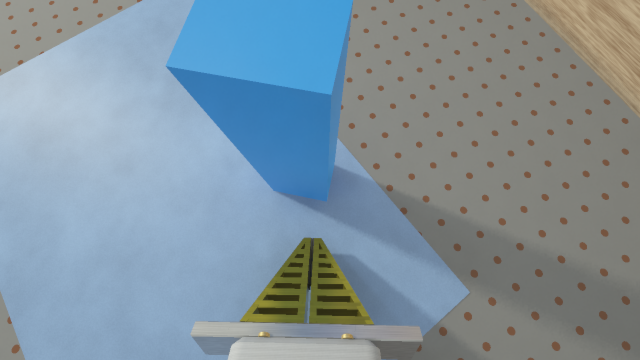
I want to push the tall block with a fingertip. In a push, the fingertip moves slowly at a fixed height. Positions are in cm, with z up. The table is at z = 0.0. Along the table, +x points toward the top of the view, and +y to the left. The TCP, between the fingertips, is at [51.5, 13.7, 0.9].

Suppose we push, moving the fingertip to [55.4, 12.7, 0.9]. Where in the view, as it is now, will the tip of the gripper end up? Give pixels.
[328, 181]

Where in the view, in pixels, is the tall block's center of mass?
[294, 141]

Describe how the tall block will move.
It slides, and turns counterclockwise by about 25° (seen from above).

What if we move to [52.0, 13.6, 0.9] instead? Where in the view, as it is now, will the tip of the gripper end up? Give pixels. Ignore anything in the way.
[314, 233]

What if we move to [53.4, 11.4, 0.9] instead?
[349, 210]
